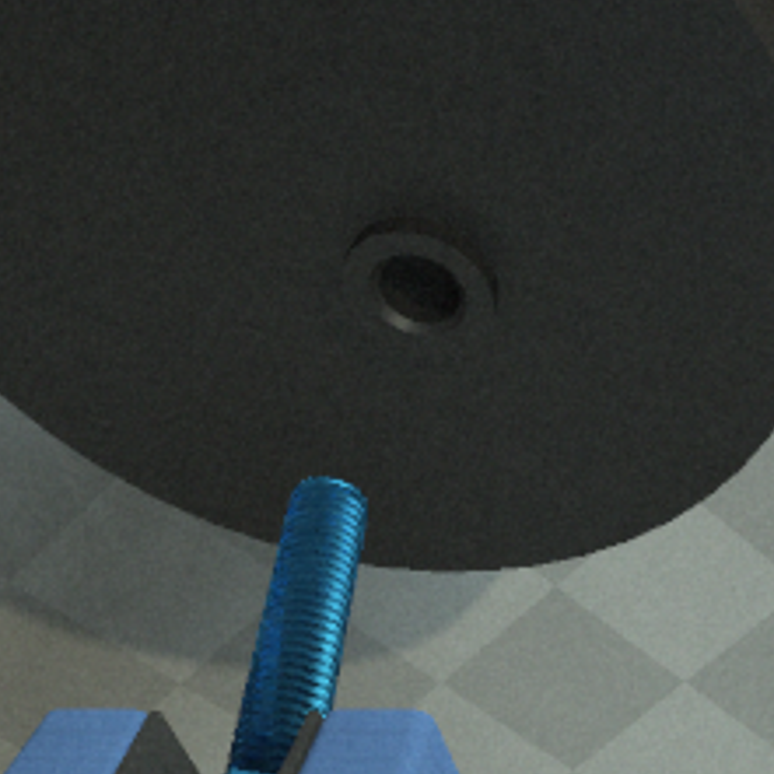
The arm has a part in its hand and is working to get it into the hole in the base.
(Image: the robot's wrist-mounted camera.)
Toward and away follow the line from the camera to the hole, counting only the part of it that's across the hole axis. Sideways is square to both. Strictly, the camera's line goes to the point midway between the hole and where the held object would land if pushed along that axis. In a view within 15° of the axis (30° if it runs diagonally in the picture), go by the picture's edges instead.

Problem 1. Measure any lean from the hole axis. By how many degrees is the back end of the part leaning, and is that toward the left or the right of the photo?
5.4°, toward the right.
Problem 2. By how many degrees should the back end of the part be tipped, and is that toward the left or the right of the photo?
5.4°, toward the left.
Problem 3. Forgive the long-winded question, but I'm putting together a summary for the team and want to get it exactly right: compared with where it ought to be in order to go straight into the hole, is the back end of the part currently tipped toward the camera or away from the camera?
Toward
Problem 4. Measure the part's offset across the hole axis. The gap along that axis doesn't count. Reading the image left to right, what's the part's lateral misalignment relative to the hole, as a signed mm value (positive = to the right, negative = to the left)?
-0.6 mm
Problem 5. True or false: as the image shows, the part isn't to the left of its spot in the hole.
False
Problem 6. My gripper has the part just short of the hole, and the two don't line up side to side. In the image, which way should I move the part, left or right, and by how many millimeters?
Right, 0.6 mm
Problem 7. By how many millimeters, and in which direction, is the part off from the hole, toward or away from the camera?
1.4 mm toward the camera
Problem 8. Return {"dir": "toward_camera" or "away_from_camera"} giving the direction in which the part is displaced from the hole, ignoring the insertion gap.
{"dir": "toward_camera"}
